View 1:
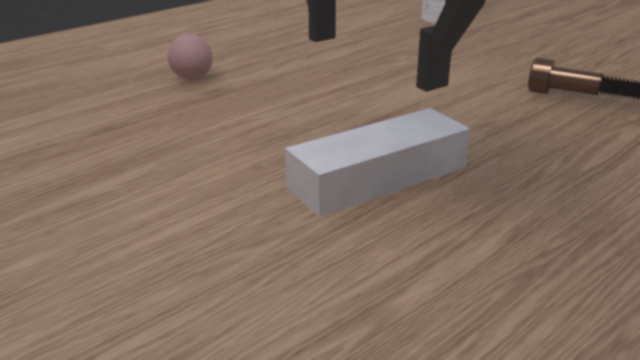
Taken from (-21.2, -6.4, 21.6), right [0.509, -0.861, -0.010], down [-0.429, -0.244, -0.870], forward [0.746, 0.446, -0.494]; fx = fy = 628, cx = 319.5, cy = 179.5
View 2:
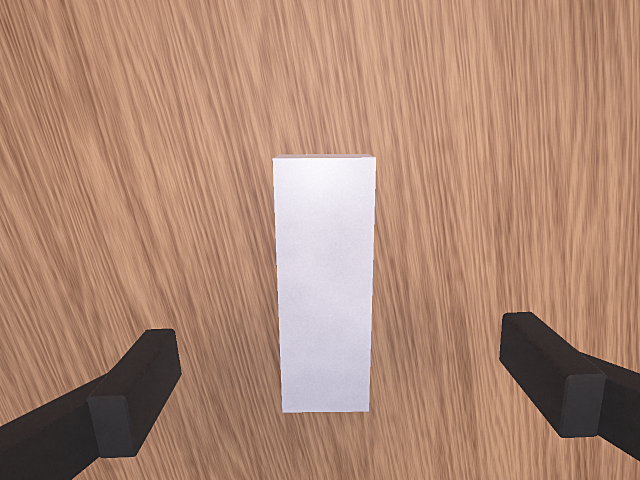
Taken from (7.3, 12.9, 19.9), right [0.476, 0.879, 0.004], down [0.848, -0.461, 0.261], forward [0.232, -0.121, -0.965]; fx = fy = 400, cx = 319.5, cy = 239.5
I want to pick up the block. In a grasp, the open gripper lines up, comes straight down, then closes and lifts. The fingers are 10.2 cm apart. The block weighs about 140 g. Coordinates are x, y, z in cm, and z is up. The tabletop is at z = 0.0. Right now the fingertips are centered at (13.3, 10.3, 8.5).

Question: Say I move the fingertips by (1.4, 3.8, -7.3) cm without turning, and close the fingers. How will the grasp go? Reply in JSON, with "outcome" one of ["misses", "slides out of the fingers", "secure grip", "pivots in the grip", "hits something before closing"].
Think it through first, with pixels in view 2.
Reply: Open fingertips: (309, 262) and (517, 252)
Their height above the table: 1.2 cm
Way in: a finger hits the block at (304, 257).
Answer: {"outcome": "hits something before closing"}

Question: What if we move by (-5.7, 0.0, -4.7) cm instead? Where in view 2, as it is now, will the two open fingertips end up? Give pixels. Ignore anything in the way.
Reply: (138, 176) and (394, 163)

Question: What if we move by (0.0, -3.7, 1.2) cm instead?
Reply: (63, 424) and (401, 409)

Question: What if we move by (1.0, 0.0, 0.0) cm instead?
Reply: (196, 376) and (511, 362)

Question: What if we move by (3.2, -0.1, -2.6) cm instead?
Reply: (243, 381) and (499, 369)

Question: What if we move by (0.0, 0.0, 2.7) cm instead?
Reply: (143, 409) and (547, 390)

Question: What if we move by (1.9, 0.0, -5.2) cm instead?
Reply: (240, 324) and (465, 313)

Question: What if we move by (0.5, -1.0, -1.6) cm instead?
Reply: (178, 352) and (460, 339)
